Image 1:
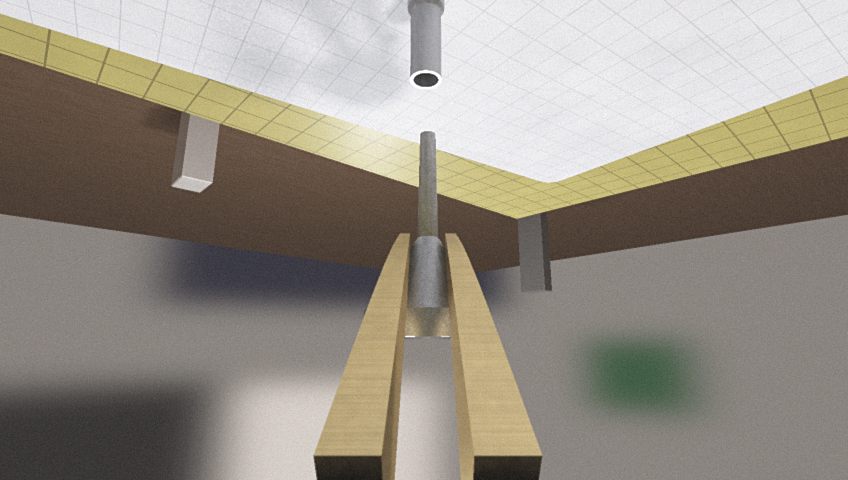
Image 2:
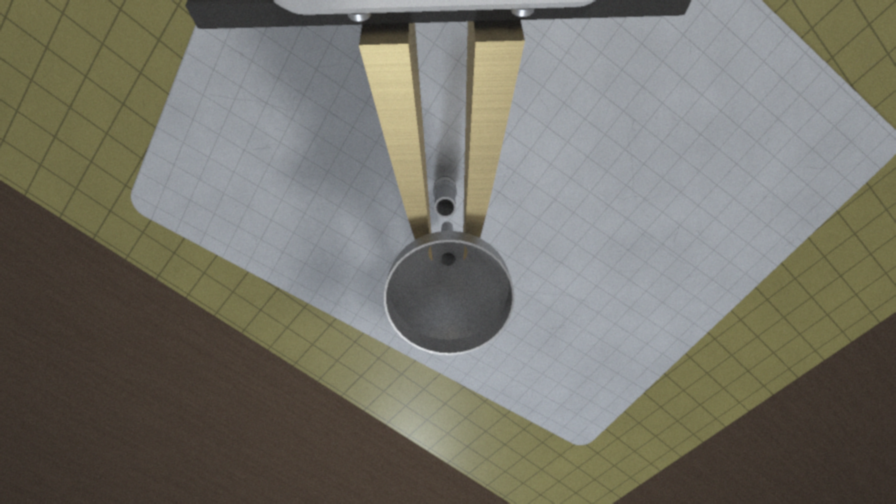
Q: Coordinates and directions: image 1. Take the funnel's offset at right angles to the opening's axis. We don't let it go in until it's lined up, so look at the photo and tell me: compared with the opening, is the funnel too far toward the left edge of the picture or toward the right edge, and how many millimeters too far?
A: Toward the right edge, 0.9 mm

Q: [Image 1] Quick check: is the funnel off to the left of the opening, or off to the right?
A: It's off to the right.

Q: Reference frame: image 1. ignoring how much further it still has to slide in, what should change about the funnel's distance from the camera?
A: make it closer
